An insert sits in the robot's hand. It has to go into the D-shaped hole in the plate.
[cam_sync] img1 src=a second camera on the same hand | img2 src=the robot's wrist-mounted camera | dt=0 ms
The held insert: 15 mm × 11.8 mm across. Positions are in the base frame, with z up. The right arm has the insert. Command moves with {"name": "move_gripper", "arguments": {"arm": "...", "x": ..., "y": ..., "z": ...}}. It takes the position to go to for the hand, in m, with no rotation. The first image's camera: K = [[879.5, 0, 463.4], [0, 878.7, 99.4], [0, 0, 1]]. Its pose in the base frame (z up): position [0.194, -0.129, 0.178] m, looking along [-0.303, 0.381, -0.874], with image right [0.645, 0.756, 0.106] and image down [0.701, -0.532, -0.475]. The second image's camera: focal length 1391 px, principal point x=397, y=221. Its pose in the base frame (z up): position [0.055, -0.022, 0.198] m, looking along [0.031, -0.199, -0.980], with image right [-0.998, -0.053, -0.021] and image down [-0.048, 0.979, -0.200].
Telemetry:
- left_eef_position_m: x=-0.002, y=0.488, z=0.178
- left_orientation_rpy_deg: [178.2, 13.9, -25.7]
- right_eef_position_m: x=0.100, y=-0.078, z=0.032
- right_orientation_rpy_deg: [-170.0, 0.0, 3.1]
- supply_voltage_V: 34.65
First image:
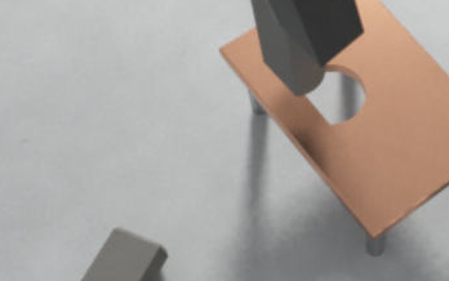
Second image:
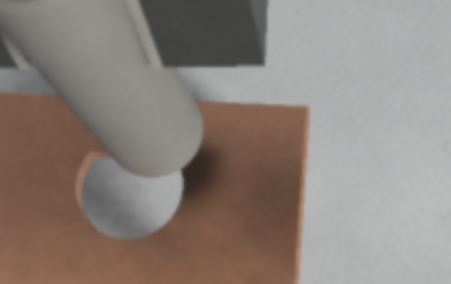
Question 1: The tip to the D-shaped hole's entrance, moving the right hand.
{"name": "move_gripper", "arguments": {"arm": "right", "x": 0.106, "y": -0.072, "z": 0.022}}
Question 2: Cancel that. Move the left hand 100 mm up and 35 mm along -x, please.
{"name": "move_gripper", "arguments": {"arm": "left", "x": -0.037, "y": 0.488, "z": 0.278}}
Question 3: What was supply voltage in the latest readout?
34.65 V
